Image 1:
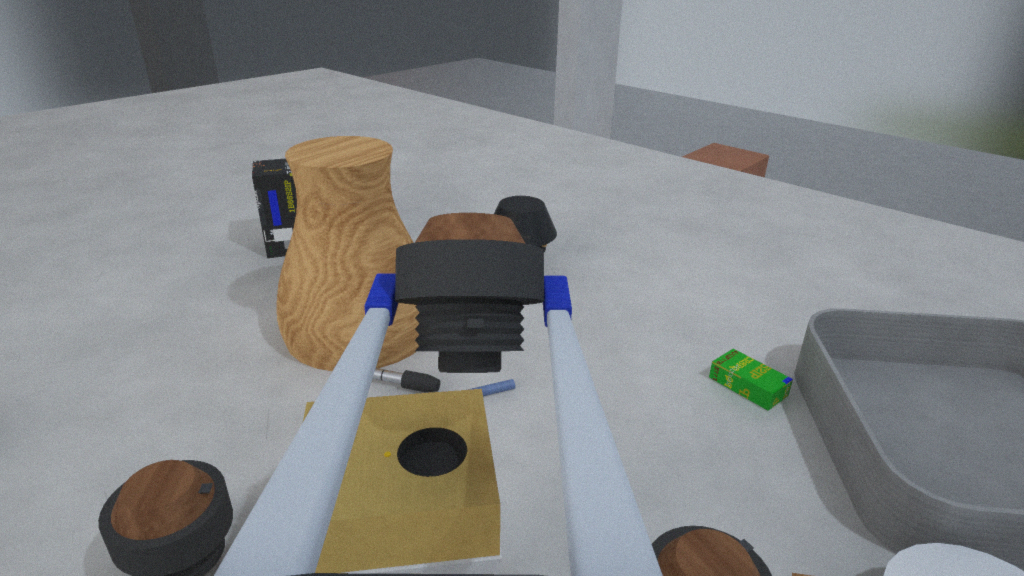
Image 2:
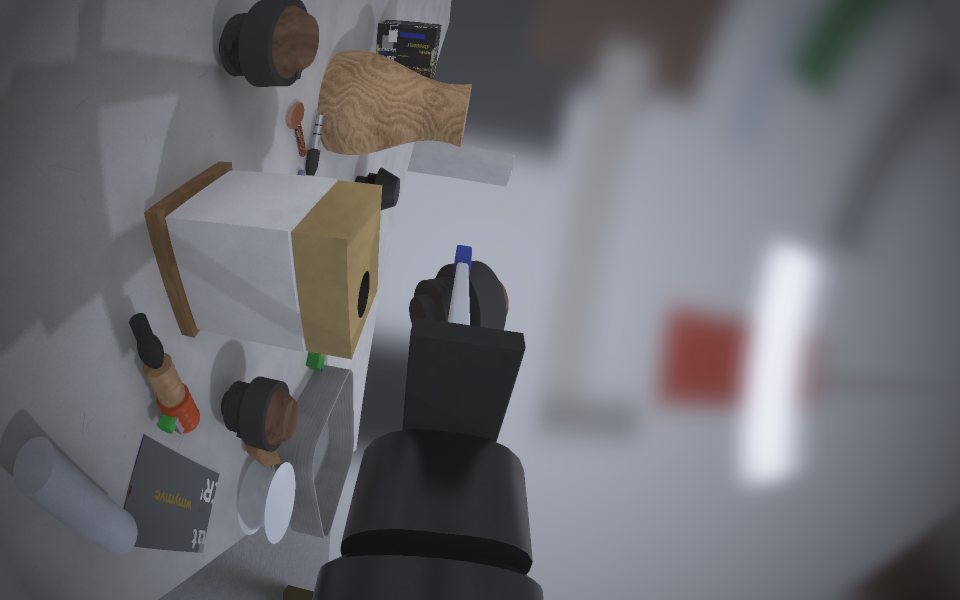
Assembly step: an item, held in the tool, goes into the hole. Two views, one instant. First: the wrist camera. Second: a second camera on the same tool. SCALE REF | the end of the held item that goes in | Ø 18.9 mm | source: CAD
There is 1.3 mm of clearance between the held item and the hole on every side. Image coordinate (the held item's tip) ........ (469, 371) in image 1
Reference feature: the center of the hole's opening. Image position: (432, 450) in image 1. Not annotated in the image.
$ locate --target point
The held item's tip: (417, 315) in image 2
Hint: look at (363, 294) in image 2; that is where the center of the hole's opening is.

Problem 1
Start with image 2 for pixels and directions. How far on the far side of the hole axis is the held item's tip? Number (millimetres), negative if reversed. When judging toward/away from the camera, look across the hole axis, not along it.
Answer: +12.3
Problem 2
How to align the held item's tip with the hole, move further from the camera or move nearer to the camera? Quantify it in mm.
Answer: nearer, 12.3 mm
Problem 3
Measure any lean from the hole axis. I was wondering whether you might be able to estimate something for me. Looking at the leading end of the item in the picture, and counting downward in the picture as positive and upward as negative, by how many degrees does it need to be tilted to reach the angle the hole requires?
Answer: -18°
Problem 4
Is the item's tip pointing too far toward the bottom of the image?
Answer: Yes
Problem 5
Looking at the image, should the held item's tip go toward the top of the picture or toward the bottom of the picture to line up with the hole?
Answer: up
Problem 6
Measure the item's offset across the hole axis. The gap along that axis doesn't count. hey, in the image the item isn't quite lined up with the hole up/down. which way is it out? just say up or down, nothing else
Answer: down
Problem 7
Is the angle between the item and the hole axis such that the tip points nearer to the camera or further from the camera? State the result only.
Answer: nearer
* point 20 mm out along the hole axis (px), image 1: (429, 399)
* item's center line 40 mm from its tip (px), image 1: (470, 239)
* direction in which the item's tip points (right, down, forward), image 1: [0.00, 1.00, -0.09]
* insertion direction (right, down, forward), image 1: [-0.01, 0.87, 0.49]
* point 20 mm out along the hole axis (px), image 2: (407, 301)
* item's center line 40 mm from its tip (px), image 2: (484, 301)
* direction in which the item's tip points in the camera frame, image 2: [-0.81, 0.16, -0.56]
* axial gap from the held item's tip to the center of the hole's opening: 24.7 mm
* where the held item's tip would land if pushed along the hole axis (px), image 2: (367, 308)
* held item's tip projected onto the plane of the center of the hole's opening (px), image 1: (471, 434)
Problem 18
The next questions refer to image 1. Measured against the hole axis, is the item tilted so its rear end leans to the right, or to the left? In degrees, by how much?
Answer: right, 3 deg
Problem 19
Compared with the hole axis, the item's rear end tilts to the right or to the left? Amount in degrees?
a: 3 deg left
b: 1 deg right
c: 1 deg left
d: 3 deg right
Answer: d
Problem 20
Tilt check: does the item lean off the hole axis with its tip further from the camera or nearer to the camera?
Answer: nearer
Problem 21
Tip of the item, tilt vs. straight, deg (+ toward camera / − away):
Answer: 35°
